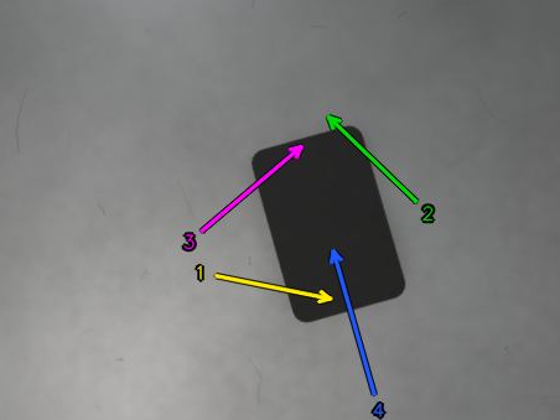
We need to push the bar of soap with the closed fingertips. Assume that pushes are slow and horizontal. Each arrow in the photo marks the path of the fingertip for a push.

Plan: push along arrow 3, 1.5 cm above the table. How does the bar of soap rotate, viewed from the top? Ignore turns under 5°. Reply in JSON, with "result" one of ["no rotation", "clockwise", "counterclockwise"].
{"result": "clockwise"}
